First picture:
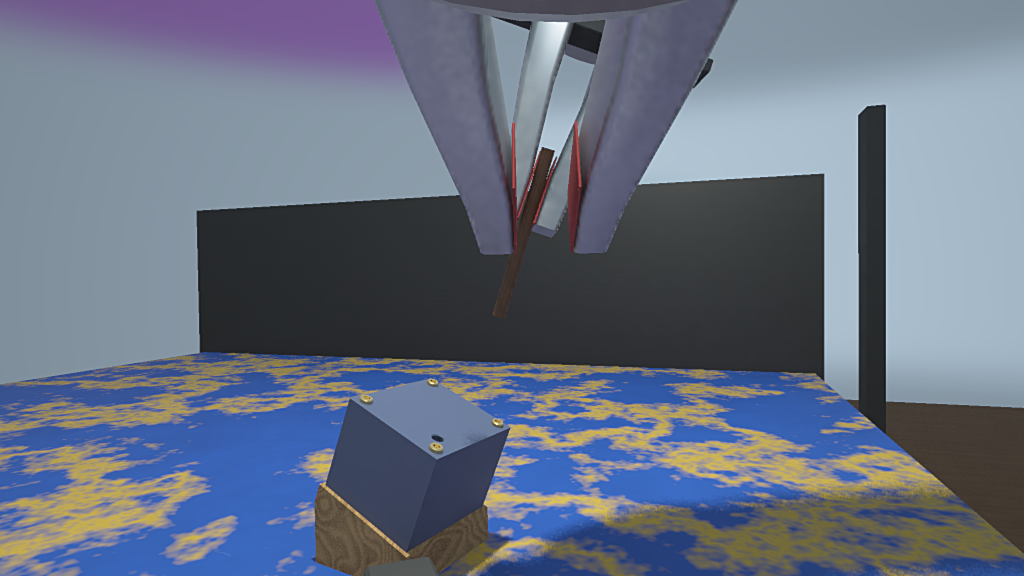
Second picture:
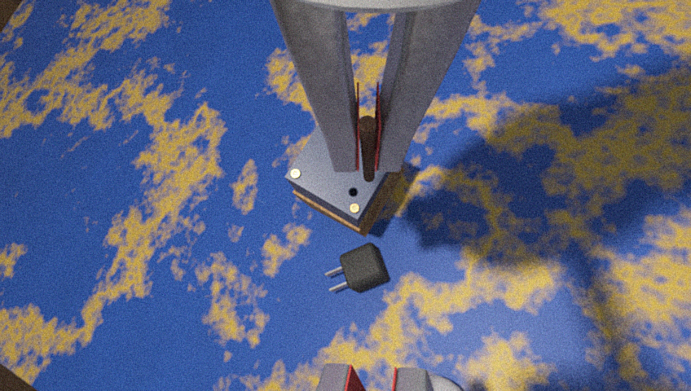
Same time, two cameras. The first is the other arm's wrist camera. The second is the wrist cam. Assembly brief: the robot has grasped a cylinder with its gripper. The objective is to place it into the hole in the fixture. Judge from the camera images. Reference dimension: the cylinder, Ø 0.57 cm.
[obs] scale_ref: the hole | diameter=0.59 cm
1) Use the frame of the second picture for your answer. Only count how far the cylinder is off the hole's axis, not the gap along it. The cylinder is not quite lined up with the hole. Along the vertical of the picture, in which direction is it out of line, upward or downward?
Downward

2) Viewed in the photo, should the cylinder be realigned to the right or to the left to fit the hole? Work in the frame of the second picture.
Left

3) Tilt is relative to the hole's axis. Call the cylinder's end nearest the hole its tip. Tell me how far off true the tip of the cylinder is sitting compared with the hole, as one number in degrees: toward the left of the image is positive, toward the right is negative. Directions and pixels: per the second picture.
-1.9°

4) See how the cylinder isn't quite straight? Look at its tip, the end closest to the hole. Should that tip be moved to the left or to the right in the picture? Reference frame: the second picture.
Left

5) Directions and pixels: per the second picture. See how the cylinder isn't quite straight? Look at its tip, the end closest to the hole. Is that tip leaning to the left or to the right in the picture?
Right
